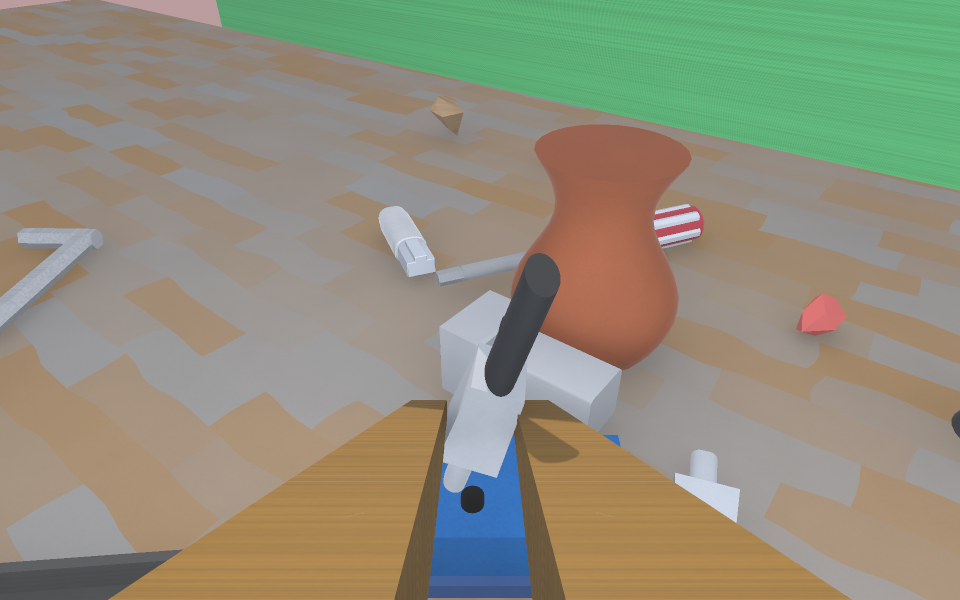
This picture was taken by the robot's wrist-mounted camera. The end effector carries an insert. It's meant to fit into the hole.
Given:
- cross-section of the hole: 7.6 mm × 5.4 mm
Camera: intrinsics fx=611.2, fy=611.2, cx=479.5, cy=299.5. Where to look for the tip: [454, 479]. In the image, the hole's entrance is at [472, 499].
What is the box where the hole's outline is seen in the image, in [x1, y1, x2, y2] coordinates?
[460, 485, 484, 513]

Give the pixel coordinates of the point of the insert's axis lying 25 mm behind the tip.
[488, 401]

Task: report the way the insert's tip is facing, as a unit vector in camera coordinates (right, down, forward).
[-0.28, 0.77, 0.57]

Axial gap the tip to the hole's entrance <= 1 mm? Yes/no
no

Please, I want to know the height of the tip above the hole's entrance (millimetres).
9.6

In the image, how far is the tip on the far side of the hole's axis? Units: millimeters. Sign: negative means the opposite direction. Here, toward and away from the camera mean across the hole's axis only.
-2.0

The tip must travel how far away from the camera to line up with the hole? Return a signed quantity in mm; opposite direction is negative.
2.0

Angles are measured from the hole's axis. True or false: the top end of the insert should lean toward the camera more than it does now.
False

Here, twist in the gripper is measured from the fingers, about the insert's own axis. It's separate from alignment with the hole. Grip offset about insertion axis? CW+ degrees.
+7°

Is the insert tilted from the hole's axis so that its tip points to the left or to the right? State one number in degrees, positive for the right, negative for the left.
-16
